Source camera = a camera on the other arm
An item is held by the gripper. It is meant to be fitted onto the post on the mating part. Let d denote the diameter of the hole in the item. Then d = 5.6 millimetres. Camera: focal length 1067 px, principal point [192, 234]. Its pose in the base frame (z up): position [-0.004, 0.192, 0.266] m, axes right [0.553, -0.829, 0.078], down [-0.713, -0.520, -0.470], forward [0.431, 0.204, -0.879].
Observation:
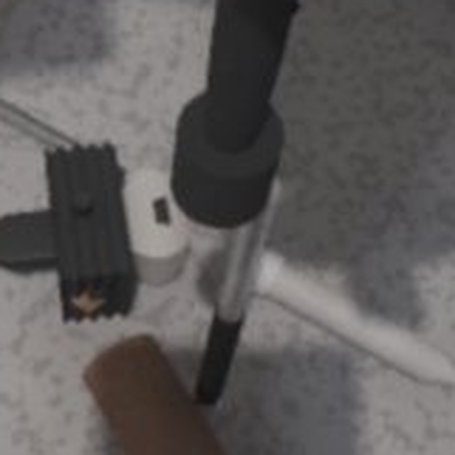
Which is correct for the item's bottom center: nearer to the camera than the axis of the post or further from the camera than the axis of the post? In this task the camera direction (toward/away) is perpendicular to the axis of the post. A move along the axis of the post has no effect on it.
nearer
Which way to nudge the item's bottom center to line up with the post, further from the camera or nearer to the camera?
further
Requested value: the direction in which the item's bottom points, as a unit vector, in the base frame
[0.00, 0.00, -1.00]
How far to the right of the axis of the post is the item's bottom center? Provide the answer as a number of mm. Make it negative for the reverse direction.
-6
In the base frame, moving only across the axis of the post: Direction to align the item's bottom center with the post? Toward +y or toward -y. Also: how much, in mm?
0 mm
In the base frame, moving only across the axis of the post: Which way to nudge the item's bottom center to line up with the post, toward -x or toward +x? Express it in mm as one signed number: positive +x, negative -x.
16
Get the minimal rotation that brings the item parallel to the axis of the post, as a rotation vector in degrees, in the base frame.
[0, 0, 0]
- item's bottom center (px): [219, 186]
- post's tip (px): [263, 187]
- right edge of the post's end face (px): [279, 191]
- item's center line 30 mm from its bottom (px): [246, 48]
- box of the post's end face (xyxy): [247, 173, 279, 201]
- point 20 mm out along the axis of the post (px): [282, 117]
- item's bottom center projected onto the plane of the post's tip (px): [205, 259]
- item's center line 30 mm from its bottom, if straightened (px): [247, 49]
